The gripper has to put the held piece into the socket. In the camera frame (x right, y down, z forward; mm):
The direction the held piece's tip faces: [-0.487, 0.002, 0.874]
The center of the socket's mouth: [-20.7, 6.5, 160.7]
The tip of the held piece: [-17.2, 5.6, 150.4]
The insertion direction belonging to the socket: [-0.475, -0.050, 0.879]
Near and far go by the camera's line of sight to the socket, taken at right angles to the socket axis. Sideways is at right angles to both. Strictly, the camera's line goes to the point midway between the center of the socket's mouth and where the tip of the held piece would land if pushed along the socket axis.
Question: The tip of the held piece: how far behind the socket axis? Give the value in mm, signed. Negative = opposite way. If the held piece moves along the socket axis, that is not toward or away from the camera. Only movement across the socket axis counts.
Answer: -2.1

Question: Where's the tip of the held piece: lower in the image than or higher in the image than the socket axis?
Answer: Higher

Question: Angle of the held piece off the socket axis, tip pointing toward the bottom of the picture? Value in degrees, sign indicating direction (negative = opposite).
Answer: 3
